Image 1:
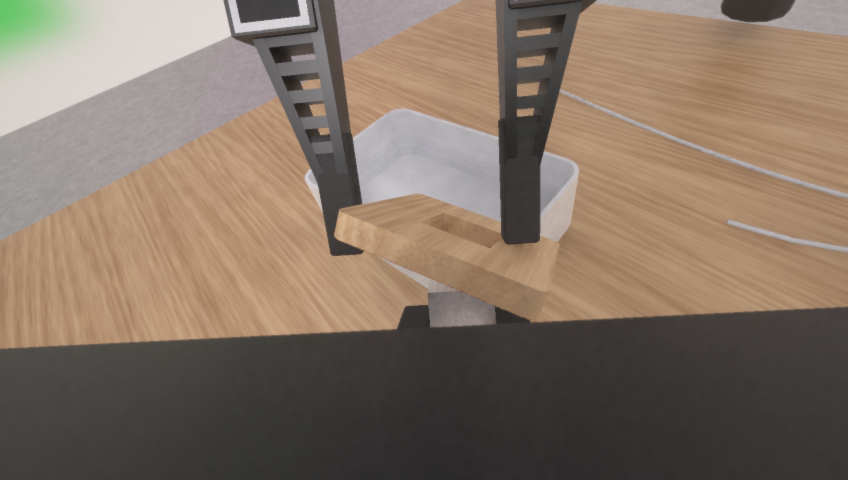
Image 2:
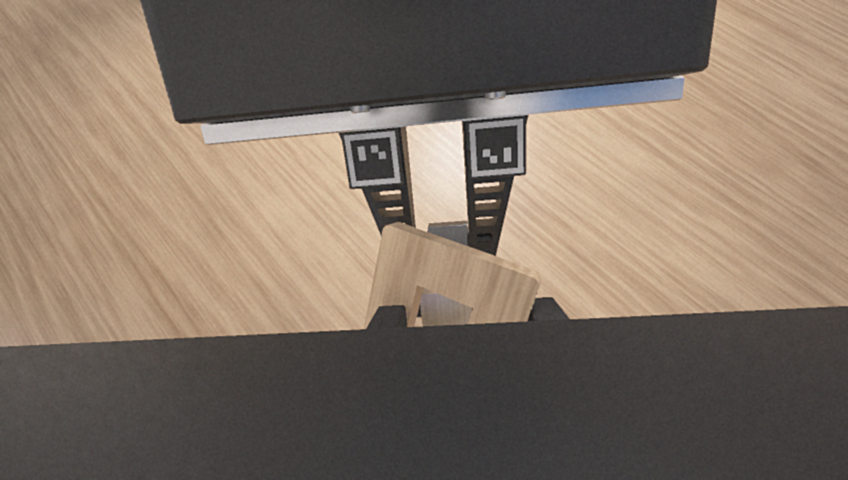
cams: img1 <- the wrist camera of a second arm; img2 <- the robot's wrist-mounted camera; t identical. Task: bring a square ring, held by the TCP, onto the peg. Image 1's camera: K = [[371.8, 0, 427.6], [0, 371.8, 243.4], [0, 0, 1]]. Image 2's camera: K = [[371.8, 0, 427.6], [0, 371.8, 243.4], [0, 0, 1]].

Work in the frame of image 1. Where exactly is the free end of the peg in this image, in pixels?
(459, 280)

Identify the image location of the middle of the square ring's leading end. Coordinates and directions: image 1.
(457, 251)

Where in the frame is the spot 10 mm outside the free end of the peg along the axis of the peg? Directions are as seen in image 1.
(457, 245)

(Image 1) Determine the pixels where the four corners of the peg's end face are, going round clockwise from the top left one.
(431, 273), (487, 270), (494, 289), (427, 292)

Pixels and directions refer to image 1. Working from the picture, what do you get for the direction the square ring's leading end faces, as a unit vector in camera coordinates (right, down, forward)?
[-0.26, 0.91, 0.31]

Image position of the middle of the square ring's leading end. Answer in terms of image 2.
(445, 314)

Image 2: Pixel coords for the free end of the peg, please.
(446, 316)

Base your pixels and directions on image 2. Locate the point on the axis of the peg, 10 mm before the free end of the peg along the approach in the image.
(446, 332)

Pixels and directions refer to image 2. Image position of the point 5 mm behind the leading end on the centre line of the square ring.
(438, 321)

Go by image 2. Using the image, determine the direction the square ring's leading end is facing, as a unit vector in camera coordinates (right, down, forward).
[0.41, -0.21, 0.89]

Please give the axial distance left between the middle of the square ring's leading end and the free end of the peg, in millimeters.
9.6 mm

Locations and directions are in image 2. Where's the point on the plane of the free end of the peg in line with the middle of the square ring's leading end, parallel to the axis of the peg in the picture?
(445, 300)

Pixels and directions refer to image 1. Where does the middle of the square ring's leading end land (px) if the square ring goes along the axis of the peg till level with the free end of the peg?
(460, 287)

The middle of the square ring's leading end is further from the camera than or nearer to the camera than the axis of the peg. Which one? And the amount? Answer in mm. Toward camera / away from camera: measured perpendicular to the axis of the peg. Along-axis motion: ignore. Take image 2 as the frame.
nearer, 5.7 mm

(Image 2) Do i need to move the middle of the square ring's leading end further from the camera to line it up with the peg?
yes

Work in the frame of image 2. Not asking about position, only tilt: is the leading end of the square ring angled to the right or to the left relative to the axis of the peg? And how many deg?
right, 21°

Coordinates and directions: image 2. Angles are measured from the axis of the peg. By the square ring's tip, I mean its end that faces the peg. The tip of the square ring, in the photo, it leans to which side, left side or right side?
right

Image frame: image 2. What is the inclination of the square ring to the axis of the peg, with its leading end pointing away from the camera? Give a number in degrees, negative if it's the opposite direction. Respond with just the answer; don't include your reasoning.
3

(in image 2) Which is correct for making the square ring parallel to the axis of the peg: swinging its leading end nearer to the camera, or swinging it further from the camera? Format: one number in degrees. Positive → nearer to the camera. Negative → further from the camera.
3

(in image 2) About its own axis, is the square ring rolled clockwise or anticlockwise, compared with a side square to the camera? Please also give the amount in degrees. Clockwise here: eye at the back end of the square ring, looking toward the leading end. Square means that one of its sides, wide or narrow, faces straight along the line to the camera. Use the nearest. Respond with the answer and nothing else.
anticlockwise, 25°

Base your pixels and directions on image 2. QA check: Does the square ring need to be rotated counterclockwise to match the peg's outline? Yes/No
Yes

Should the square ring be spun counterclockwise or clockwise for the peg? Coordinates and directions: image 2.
Counterclockwise

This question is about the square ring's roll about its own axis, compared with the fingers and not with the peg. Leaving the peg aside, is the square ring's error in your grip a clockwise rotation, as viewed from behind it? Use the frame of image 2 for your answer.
Yes

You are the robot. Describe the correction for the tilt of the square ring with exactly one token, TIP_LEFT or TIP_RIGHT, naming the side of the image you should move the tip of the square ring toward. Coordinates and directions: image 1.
TIP_RIGHT

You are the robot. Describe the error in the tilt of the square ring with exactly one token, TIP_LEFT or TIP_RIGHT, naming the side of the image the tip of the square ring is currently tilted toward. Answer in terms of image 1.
TIP_LEFT
